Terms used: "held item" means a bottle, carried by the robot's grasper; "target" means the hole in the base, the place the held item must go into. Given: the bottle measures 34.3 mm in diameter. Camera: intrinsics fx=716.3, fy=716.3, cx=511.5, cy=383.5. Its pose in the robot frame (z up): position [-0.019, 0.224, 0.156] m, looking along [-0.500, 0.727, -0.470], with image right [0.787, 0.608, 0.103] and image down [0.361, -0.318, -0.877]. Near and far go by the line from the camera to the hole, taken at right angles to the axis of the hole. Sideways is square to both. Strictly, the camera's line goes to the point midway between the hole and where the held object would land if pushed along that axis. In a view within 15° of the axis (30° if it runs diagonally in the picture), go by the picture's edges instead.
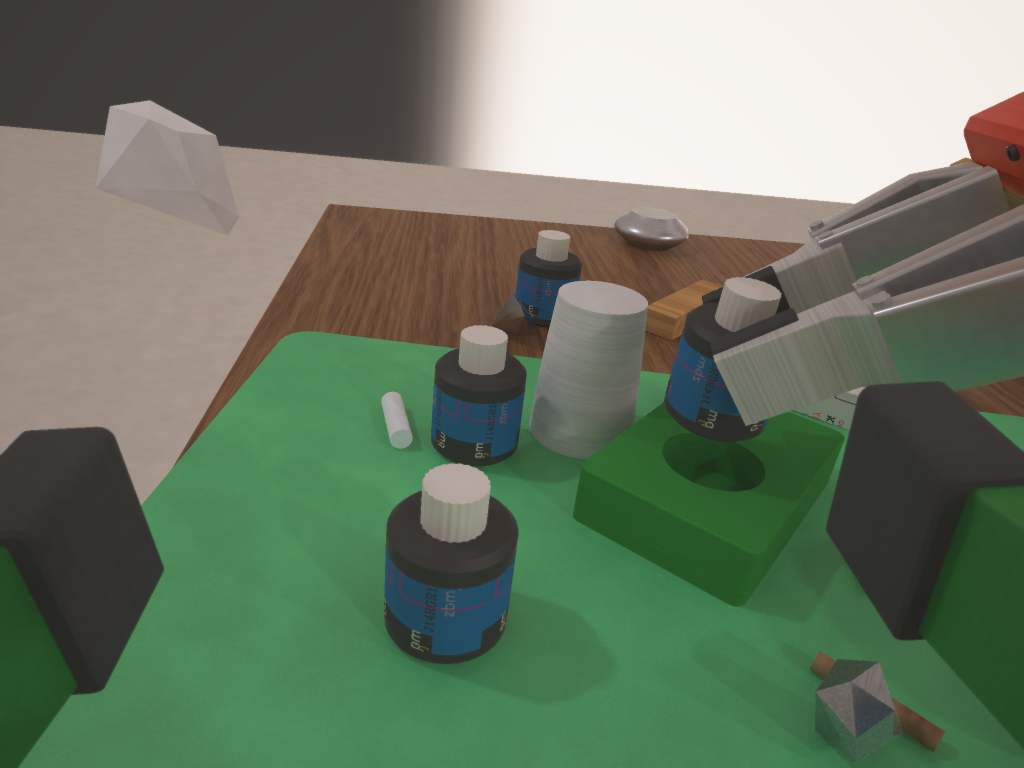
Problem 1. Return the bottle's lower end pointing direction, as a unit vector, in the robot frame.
[-0.05, 0.04, -1.00]
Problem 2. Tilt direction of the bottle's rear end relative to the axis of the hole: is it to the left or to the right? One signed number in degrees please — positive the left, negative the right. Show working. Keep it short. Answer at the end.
Lower end at x=712, y=415
30 mm back along its center line: x=737, y=338
If it were straight, that would be at x=734, y=335
The difference has a component of 3.3 px to the right
At about 3.24 px/mm, that's 3.3 / 3.24 = 1.0 mm
Its rear end leans asin(1.0 / 30) = 2° that way, so its lower end points to the left
Answer: -2
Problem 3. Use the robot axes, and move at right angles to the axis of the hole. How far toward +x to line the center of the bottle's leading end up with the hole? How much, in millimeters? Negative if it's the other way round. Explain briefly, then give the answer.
Move to the right ≈ 4.2 mm, along [0.96, 0.28, 0.00]
Move away from the viewer ≈ -1.6 mm, along [-0.28, 0.96, 0.00]
x: 4.2 × 0.96 + -1.6 × -0.28 = 4.5 mm
Answer: 4.5
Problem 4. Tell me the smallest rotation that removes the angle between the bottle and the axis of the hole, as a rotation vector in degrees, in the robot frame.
[-2, -3, 0]
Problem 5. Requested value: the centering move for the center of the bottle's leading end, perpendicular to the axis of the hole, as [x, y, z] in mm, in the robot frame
[4.5, -0.3, 0.0]
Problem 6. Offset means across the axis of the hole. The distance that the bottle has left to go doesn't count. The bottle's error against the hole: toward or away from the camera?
Away
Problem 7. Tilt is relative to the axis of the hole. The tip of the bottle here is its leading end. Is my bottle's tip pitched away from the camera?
Yes.
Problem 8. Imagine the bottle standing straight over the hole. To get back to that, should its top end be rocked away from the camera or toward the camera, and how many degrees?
Away from the camera, 3 degrees.
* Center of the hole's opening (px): x=713, y=460
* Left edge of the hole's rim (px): x=663, y=445
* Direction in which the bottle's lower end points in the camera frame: [-0.12, 0.85, 0.52]
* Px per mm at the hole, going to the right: 3.0
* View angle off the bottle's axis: 60 degrees
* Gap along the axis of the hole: 16.1 mm
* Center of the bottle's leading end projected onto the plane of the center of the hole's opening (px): x=701, y=454
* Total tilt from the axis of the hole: 4 degrees
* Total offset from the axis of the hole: 4.5 mm
